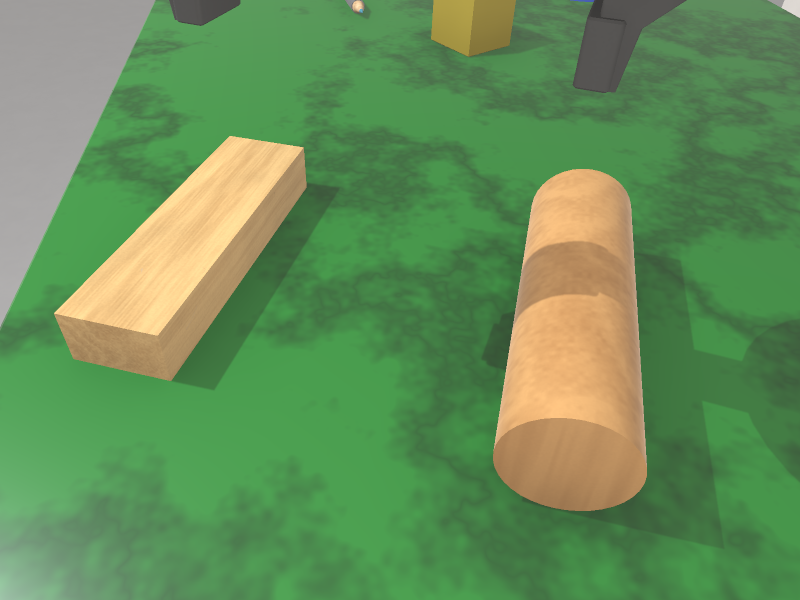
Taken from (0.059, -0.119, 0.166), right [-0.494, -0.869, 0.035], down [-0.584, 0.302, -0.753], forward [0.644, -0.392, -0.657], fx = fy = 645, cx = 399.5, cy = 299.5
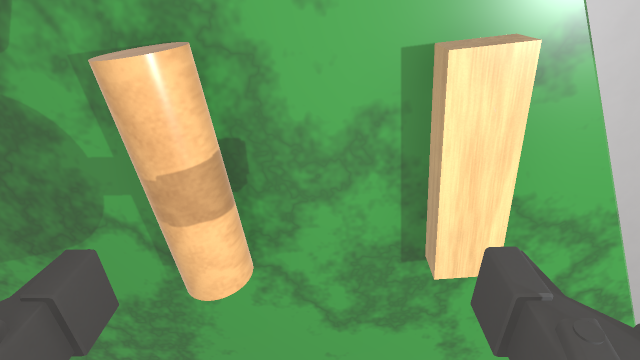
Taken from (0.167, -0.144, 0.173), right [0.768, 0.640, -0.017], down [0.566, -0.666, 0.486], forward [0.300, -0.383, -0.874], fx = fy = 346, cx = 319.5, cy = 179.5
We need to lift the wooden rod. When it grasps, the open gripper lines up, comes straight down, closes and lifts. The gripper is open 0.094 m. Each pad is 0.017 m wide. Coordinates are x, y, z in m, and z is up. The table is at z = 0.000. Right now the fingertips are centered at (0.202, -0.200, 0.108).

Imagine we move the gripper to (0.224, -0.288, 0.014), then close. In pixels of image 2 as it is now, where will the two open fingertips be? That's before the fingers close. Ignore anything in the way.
(168, 263) and (321, 262)

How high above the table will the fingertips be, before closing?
0.014 m

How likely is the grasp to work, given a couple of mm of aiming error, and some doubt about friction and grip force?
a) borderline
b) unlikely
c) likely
c

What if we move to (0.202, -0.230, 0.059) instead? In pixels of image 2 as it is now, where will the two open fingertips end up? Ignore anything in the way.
(144, 232) and (371, 230)
